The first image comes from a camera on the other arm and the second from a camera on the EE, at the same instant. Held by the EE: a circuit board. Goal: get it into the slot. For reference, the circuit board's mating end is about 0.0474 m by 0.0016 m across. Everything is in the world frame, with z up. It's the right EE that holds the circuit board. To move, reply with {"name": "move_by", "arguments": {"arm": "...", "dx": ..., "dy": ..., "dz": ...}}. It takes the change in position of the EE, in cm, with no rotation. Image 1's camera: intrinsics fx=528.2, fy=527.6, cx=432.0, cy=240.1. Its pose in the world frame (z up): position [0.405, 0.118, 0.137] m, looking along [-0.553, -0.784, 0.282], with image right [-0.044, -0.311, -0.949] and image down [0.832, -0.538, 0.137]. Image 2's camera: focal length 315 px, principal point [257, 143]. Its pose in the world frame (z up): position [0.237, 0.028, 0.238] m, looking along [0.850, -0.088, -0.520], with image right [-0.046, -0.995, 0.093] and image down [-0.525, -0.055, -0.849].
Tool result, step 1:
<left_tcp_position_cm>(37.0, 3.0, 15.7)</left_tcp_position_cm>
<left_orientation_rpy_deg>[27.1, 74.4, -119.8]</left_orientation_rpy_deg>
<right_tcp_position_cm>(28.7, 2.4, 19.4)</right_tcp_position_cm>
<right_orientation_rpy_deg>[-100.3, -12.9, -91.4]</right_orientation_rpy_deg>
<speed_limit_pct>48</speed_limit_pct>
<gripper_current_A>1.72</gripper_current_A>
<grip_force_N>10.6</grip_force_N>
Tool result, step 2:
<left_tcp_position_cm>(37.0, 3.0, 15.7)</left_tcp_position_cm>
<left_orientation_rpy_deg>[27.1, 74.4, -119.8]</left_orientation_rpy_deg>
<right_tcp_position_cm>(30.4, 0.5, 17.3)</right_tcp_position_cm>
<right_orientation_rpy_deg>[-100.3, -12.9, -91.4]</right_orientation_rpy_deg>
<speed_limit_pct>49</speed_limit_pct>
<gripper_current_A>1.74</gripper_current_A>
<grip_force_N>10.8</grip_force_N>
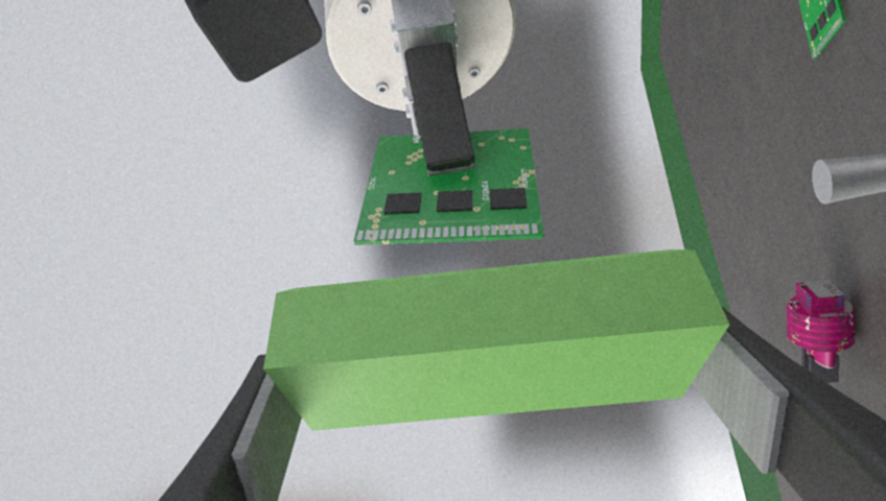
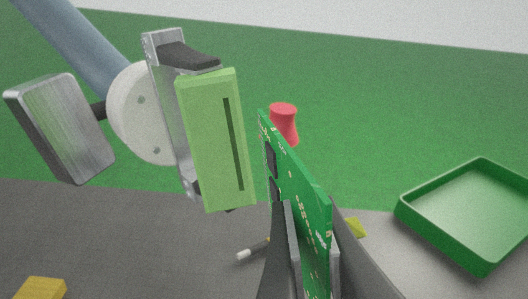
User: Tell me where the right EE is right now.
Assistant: (30.4, 0.5, 17.3)

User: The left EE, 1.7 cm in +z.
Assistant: {"name": "move_by", "arguments": {"arm": "left", "dx": 0.0, "dy": 0.0, "dz": 1.7}}
